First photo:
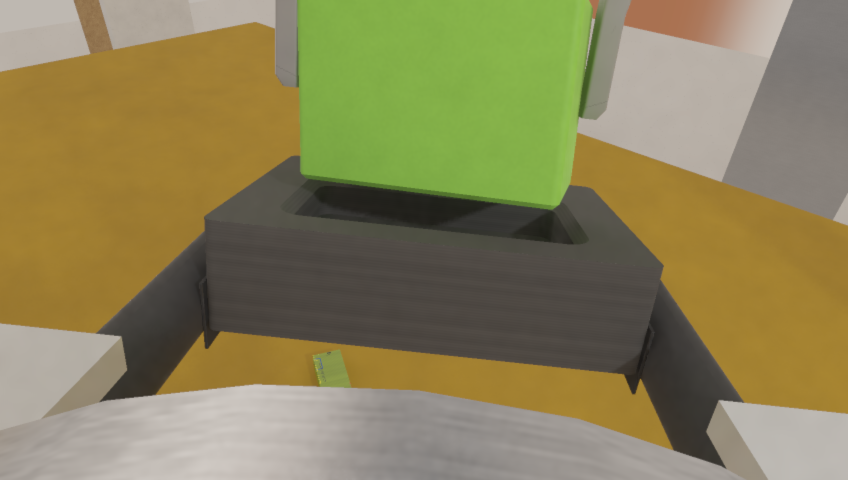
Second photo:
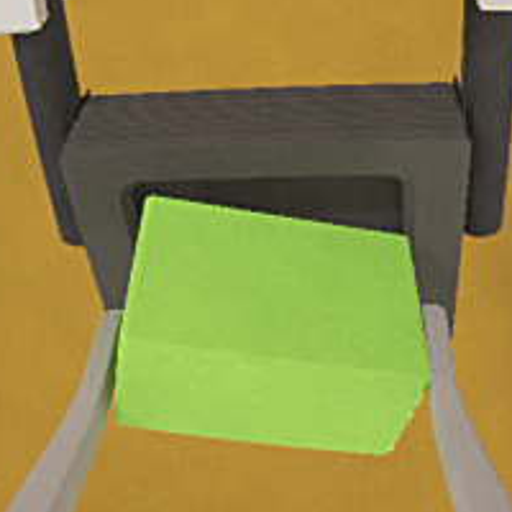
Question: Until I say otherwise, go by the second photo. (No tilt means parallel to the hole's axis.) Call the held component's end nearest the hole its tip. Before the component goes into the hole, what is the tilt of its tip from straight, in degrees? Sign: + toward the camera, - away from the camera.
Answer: +2°
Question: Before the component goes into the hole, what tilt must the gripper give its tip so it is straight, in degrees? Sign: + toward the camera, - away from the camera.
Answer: -2°
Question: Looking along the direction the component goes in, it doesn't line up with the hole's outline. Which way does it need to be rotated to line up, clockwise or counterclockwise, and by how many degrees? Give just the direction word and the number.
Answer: counterclockwise 16
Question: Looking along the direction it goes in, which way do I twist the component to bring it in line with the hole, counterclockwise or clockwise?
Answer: Twist it 16° counterclockwise.
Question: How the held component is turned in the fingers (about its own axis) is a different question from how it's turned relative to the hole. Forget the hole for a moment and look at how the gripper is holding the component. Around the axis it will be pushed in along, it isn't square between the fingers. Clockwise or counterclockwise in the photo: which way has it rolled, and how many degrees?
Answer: clockwise, 16 degrees
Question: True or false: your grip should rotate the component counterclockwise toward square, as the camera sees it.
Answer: True
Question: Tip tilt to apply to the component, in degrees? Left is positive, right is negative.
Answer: -3°
